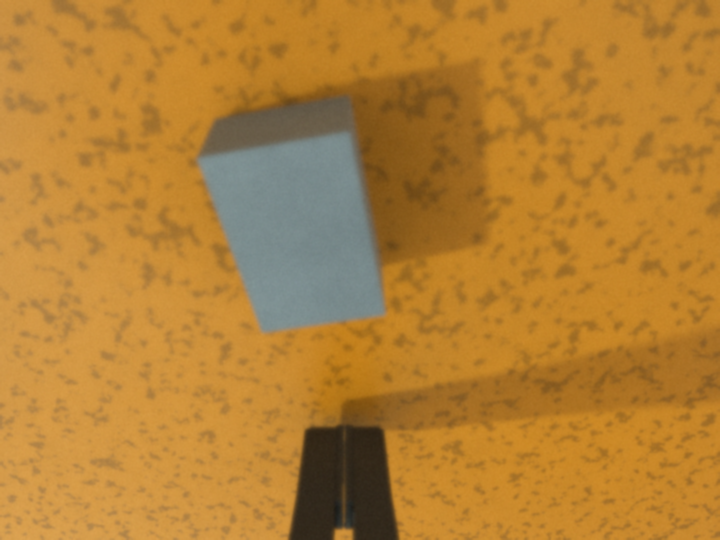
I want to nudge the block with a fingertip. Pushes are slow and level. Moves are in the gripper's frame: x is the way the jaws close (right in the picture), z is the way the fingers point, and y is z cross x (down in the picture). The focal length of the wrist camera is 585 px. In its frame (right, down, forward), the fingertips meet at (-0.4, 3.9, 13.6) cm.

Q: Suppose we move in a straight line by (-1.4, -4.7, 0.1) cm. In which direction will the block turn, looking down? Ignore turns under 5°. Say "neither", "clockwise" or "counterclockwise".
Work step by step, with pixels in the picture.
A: The push goes from (344, 438) to (267, 273).
In the picture, it goes mostly up.
The center of mass is at (303, 220). Projected to the push's height, it's at (304, 213).
The push's line passes left of the center of mass.
Pushing up, left of the center of mass, turns it clockwise.
Answer: clockwise
